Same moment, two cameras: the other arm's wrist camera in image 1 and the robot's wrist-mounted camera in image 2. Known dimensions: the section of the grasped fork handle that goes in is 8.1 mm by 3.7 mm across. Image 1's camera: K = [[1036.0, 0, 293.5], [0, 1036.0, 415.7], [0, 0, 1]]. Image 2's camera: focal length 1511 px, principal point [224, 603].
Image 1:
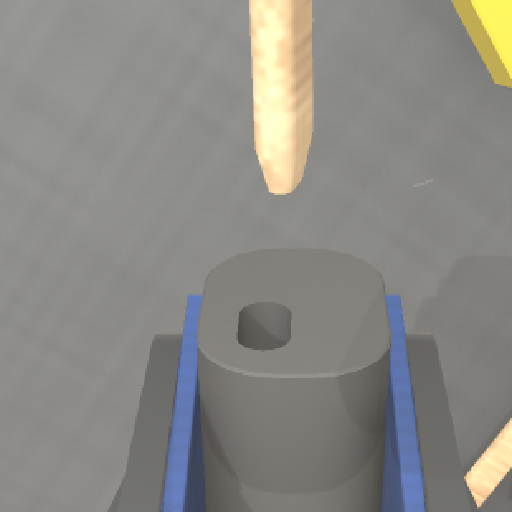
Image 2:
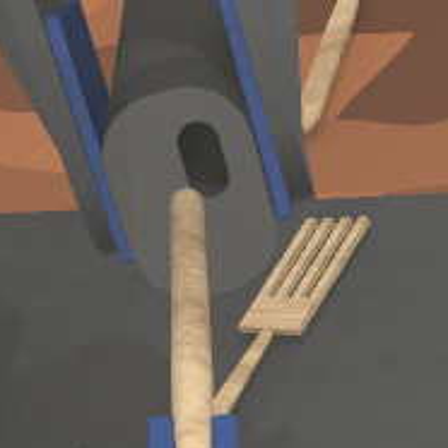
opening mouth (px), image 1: [264, 325]
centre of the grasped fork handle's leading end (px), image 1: [285, 183]
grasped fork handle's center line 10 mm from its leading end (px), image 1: [283, 68]
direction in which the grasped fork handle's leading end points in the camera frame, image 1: [0.02, 0.83, 0.56]
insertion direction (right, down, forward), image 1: [0.00, 0.83, 0.56]
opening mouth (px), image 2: [203, 160]
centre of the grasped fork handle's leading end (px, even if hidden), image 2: [186, 210]
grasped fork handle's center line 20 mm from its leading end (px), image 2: [189, 282]
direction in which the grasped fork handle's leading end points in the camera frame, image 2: [-0.03, -0.58, 0.81]
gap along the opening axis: 14.1 mm
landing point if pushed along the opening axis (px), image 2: [187, 166]
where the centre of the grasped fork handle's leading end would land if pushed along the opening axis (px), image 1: [286, 324]
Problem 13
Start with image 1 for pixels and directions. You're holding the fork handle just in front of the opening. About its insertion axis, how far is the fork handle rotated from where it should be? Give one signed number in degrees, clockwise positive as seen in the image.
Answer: +16°
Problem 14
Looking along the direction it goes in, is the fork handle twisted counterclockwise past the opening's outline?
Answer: No.
